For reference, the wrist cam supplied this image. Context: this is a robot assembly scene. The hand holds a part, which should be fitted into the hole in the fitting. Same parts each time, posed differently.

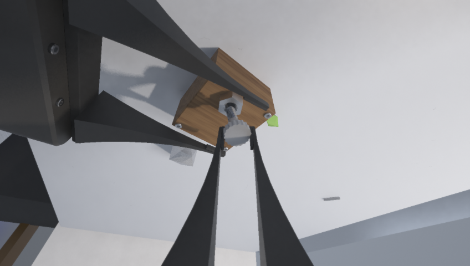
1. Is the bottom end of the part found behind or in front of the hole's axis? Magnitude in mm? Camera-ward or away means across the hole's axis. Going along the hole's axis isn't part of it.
1.9 mm behind

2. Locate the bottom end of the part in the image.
(230, 110)

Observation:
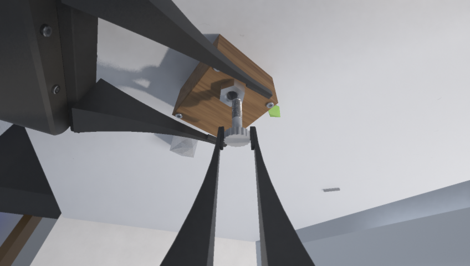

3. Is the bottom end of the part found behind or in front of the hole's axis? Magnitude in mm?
0.6 mm behind

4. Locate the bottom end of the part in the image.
(236, 101)

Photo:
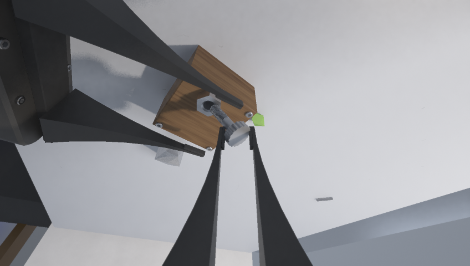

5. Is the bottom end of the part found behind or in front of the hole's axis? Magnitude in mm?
1.2 mm in front

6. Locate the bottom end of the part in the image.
(213, 108)

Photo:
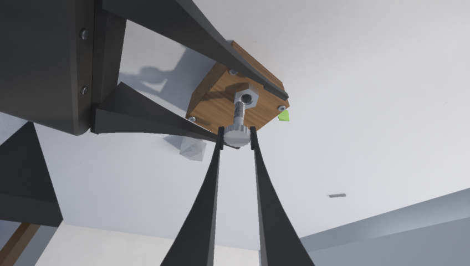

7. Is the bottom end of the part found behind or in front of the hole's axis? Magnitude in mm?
0.1 mm behind

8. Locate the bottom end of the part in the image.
(240, 104)

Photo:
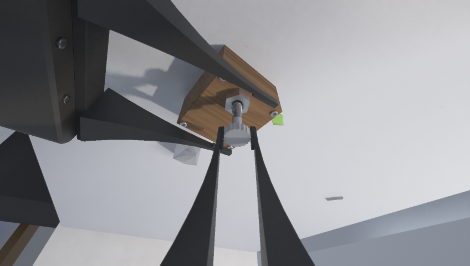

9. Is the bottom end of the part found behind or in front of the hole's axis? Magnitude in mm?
0.0 mm

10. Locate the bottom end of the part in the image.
(237, 105)

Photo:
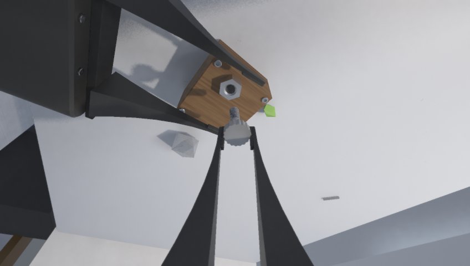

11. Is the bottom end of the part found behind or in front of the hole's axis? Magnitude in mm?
6.1 mm behind

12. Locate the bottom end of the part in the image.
(234, 110)

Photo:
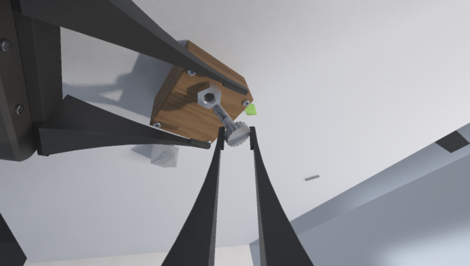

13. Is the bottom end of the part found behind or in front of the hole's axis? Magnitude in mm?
2.3 mm behind

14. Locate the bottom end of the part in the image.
(216, 107)

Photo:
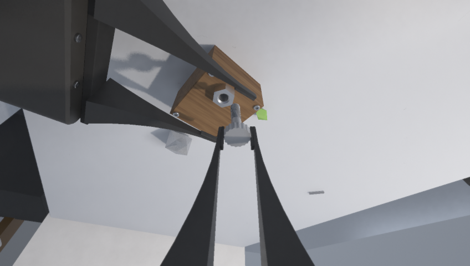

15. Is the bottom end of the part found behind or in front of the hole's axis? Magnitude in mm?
8.8 mm in front

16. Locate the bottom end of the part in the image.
(235, 106)
